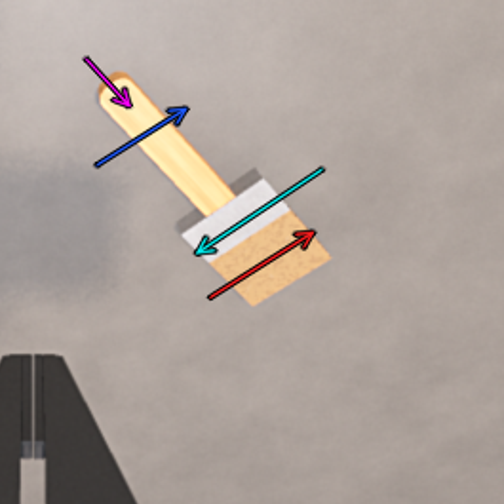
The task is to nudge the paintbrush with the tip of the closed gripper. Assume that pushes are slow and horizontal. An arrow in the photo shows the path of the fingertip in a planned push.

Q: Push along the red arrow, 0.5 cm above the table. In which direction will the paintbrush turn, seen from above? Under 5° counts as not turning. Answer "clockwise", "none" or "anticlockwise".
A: anticlockwise
